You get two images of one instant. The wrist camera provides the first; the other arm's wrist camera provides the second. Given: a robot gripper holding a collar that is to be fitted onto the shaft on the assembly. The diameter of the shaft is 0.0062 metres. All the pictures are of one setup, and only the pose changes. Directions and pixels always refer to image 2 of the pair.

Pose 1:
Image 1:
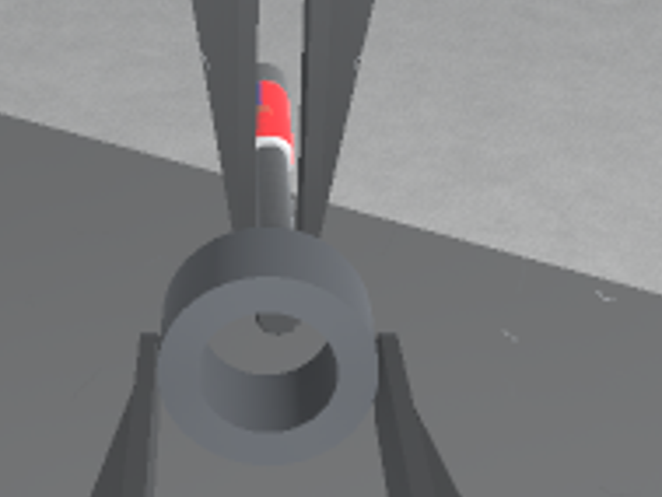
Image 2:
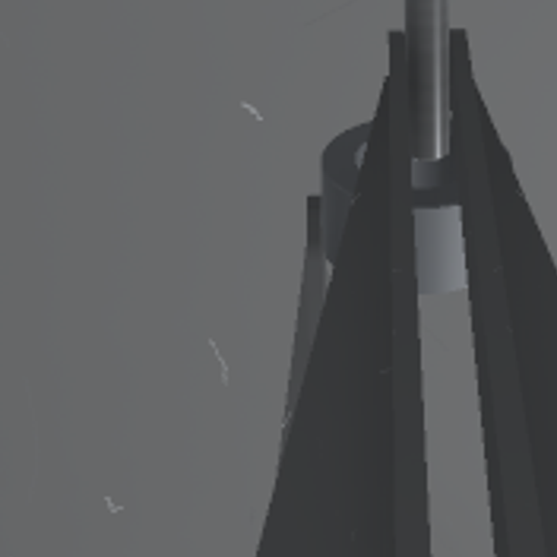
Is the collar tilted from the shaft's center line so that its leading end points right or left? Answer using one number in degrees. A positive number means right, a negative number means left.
1

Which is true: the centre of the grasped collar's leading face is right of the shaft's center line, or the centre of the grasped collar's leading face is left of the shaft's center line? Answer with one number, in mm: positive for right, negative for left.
-1.6

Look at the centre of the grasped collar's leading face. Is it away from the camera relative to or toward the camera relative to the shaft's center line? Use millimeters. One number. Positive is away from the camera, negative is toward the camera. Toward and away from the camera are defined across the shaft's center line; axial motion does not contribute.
-0.2

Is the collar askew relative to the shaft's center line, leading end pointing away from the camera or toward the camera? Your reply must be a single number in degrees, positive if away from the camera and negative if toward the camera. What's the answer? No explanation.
1
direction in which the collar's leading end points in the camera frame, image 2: [-0.01, -0.94, -0.34]

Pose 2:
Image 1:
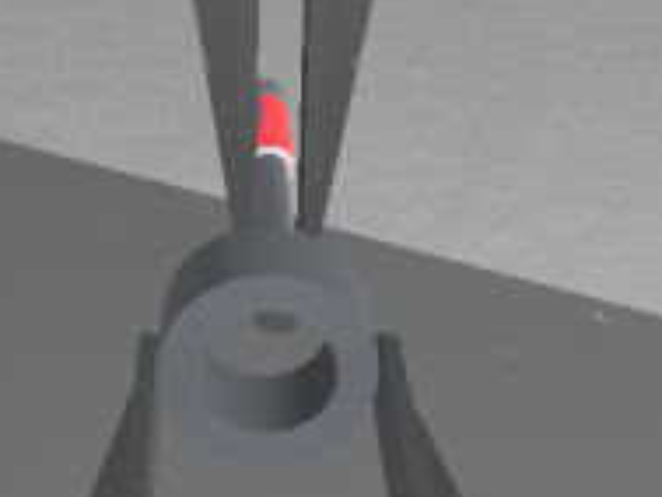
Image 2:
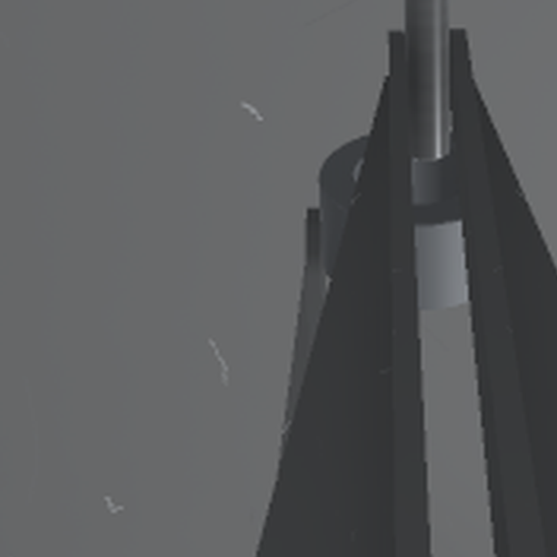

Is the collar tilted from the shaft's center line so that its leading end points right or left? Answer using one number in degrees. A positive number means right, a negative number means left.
0

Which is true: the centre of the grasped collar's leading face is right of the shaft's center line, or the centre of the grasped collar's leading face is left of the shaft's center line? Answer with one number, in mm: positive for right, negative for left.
-1.9

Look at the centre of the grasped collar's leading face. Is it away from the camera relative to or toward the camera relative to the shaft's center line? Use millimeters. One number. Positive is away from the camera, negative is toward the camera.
-1.0

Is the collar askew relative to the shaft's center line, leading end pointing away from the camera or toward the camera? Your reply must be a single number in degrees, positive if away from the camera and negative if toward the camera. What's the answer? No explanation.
0
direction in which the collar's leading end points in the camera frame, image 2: [-0.03, -0.93, -0.36]

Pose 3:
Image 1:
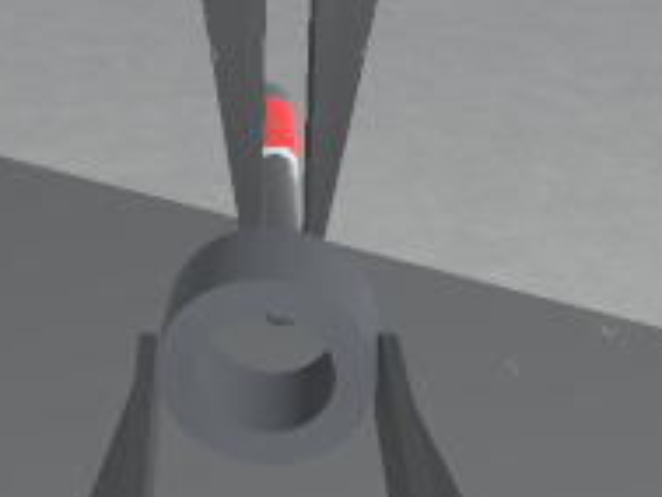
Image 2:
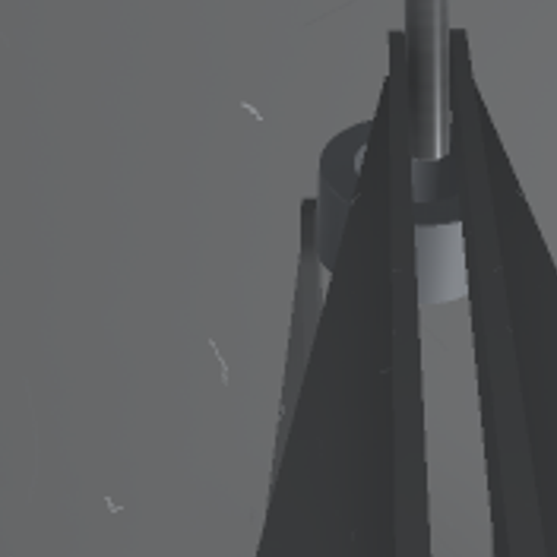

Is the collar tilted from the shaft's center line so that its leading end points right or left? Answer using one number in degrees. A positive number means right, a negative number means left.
5

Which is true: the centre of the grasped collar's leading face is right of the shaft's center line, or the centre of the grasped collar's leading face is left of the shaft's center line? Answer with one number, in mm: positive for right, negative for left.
-1.9

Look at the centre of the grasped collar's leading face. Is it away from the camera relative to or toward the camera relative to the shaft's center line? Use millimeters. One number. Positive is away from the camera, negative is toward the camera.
0.1

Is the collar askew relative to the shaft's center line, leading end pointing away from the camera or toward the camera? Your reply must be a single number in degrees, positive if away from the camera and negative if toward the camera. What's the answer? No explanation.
-4
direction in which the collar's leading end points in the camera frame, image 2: [0.06, -0.90, -0.42]

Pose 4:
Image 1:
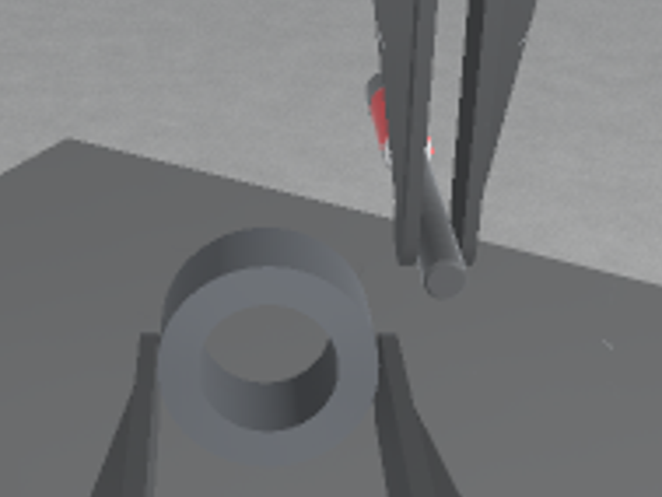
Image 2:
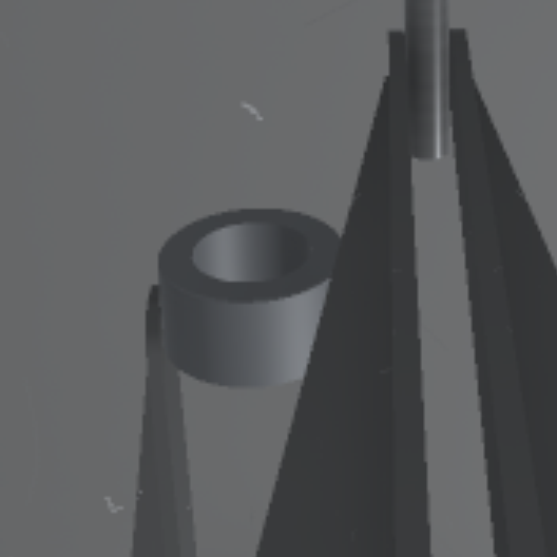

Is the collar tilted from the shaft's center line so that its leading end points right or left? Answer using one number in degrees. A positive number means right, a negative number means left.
0

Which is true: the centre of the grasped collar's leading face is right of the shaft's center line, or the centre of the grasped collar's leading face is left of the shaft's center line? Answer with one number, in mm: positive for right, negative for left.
-25.4

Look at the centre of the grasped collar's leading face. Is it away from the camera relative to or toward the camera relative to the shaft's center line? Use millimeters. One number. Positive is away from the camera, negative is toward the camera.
-0.3

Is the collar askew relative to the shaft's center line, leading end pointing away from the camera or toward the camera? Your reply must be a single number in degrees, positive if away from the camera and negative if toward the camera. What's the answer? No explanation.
4
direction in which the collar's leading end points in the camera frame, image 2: [-0.02, -0.96, -0.29]
